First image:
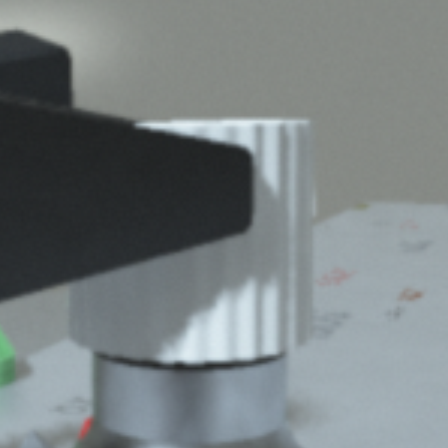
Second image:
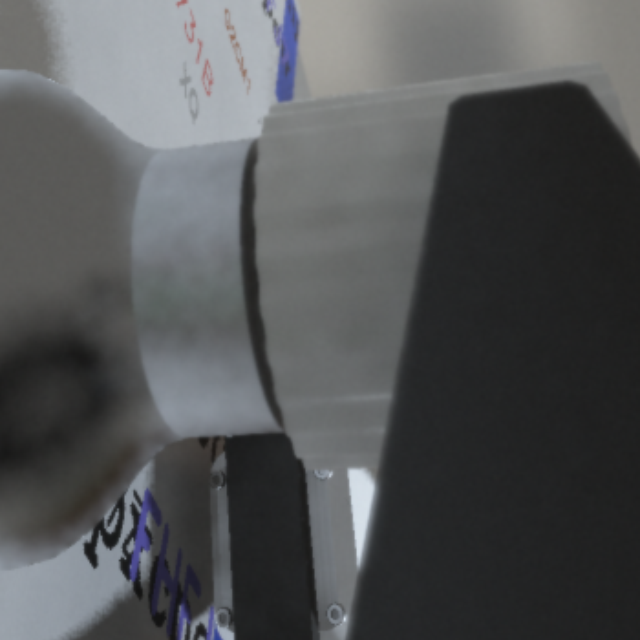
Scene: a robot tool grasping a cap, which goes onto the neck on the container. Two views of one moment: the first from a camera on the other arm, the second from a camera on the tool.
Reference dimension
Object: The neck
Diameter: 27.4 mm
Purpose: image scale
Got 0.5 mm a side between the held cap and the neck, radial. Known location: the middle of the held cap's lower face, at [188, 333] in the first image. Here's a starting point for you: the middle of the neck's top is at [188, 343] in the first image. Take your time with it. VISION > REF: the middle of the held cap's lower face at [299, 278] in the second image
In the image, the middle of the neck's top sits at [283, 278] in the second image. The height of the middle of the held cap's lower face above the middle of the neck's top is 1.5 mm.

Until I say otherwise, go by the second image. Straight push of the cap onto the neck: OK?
Yes. It's lined up and straight, so push it straight on.
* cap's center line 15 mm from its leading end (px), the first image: [187, 227]
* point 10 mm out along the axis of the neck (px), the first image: [187, 273]
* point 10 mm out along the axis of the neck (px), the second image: [388, 268]
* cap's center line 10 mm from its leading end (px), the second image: [404, 268]
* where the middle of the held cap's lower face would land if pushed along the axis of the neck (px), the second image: [284, 279]
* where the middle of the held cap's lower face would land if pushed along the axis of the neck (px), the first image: [188, 343]
